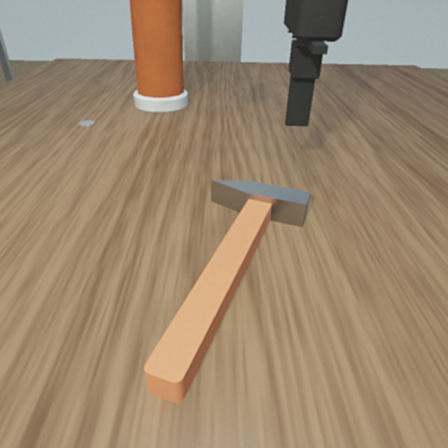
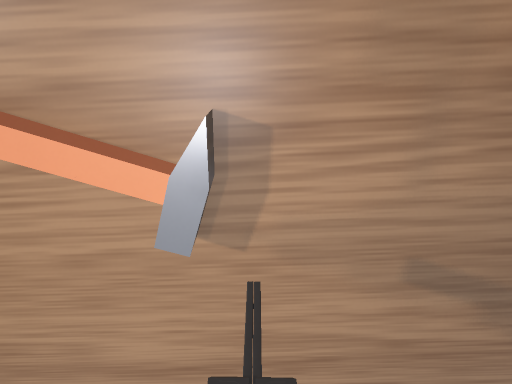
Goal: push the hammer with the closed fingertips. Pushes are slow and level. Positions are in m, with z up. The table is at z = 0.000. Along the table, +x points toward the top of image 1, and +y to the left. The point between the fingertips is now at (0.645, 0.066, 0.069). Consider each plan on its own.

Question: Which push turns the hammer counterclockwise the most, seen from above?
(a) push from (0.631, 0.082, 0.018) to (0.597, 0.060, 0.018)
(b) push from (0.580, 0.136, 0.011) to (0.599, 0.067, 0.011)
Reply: (b)
